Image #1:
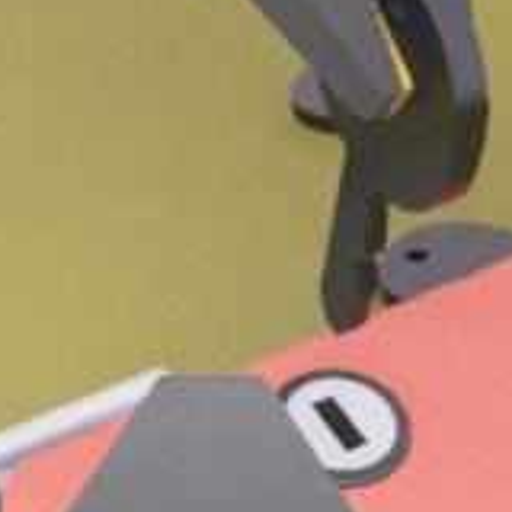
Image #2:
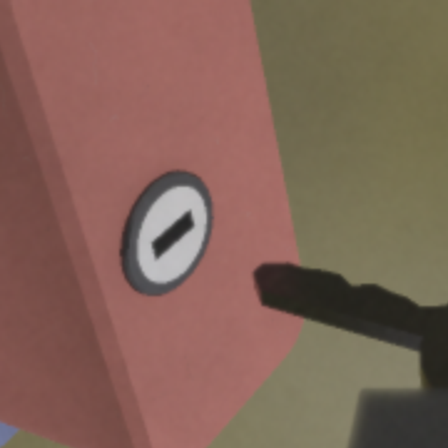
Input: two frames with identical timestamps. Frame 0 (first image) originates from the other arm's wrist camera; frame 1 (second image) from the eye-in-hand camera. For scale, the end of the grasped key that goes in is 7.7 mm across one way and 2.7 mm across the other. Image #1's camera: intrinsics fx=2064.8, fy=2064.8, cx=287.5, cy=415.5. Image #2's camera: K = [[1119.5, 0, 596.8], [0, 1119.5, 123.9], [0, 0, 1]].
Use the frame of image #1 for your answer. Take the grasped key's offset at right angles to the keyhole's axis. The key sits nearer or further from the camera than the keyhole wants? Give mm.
Further, 1 mm.
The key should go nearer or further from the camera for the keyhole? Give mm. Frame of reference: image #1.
Nearer, 1 mm.
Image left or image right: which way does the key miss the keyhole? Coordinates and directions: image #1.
Image left
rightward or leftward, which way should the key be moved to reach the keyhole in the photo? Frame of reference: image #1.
rightward
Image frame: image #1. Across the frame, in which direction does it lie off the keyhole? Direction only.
left
